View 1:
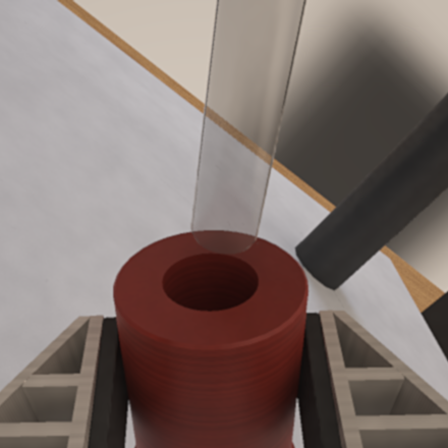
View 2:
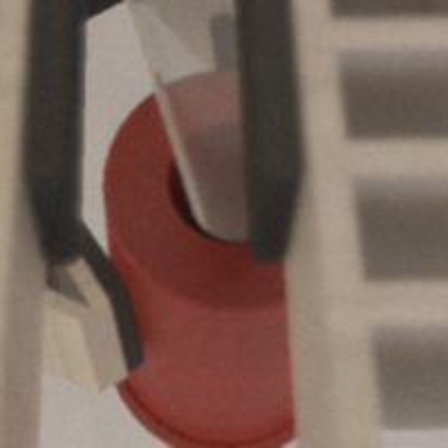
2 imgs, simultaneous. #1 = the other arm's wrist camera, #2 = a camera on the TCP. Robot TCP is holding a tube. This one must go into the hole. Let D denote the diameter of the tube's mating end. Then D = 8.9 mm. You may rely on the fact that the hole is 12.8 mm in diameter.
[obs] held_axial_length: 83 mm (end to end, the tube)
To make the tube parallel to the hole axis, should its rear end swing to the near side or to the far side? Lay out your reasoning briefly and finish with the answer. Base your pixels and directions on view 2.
Tip at (238, 199)
30 mm back along its center line: (197, 36)
If it were straight, that would be at (250, 25)
The difference has a component of 13.7 px to the near side
At about 10.95 px/mm, that's 13.7 / 10.95 = 1.3 mm
Its rear end leans asin(1.3 / 30) = 2° that way, so its tip points to the far side
=> Far side
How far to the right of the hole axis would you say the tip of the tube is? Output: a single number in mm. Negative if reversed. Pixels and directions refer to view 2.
0.8
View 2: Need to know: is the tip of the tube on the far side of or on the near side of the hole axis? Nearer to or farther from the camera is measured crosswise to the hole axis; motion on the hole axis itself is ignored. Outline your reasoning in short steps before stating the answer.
View 2: tip at (238, 199), hole at (231, 181)
View 1: tip at (223, 235), hole at (210, 280)
Let g be the gap along the axis, d the offset away from view 2's camera, and s the offset to the right in view 2
s ≈ 0.8 mm
In view 2 it looks -1.6 mm out along the axis: 0.45 g + 0.9 d - 0.01 s = -1.6
In view 1 it looks 5.9 mm out along the axis: 0.8 g - 0.47 d + 0.37 s = 5.9
Solving: g = 4.6 mm, d = -4.1 mm
=> Near side
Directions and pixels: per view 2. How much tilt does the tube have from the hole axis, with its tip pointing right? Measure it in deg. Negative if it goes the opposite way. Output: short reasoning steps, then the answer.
Tip at (238, 199)
30 mm back along its center line: (197, 36)
If it were straight, that would be at (250, 25)
The difference has a component of 52.6 px left
At about 12.82 px/mm, that's 52.6 / 12.82 = 4.1 mm
Its rear end leans asin(4.1 / 30) = 8° that way, so its tip points right
=> 8
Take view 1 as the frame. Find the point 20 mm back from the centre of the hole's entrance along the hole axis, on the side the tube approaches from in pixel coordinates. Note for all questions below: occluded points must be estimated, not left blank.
(207, 136)
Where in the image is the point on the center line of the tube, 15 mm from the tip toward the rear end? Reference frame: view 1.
(240, 129)
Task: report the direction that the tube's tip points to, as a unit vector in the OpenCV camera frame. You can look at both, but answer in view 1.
[-0.11, 0.74, 0.67]
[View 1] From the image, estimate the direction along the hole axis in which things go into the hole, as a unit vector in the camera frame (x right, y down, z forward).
[0.02, 0.78, 0.63]
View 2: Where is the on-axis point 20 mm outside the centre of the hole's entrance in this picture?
(237, 76)
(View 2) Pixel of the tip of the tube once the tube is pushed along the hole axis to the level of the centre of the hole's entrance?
(236, 220)
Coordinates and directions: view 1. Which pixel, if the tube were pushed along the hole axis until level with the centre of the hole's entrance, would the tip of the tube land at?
(223, 264)
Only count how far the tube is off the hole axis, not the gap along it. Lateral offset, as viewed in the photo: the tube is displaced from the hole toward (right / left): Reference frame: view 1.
Right
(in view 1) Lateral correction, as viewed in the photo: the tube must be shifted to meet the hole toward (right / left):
Left
